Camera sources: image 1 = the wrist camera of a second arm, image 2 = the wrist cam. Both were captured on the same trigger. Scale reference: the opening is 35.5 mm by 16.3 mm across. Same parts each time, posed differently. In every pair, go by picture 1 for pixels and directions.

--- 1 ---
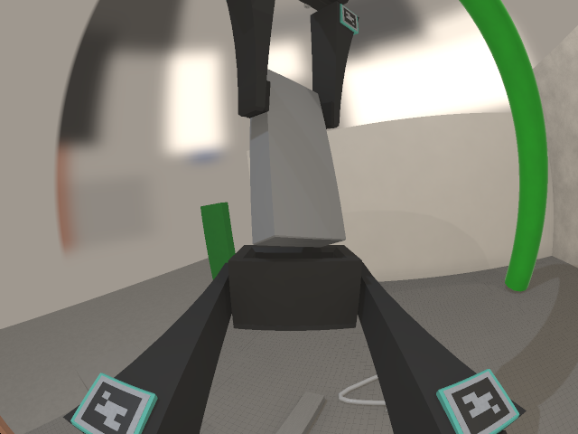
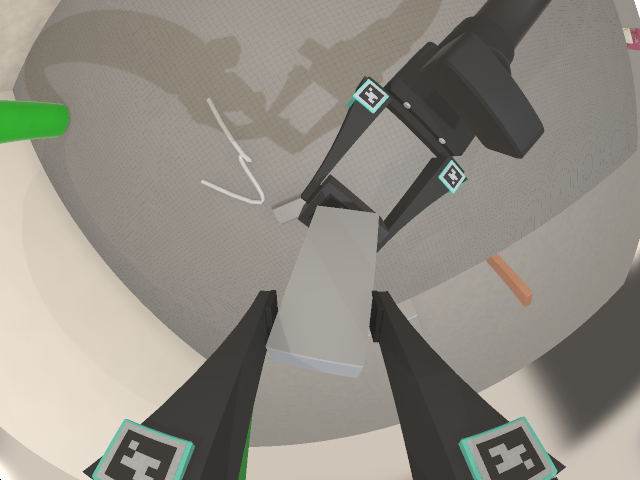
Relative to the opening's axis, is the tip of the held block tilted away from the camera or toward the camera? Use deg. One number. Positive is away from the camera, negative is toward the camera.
-21

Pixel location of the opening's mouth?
(294, 252)

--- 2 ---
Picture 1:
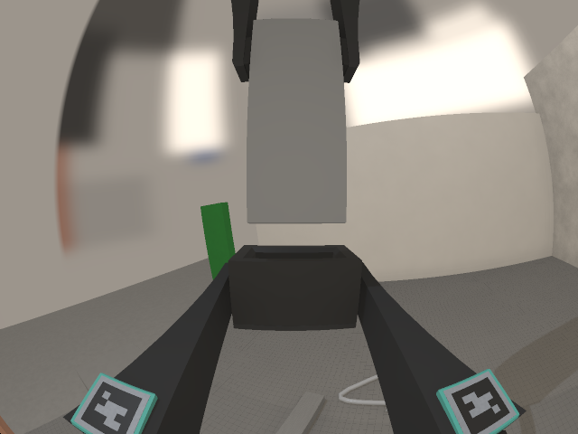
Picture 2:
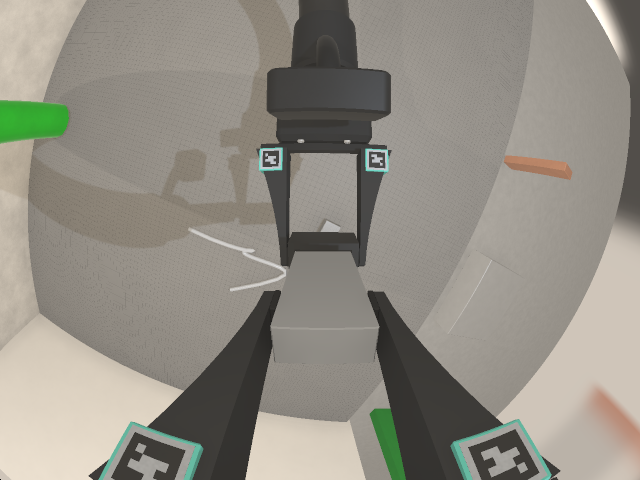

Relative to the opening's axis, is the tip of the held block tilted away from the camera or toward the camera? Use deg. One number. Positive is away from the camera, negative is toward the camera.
3

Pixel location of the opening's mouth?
(294, 252)
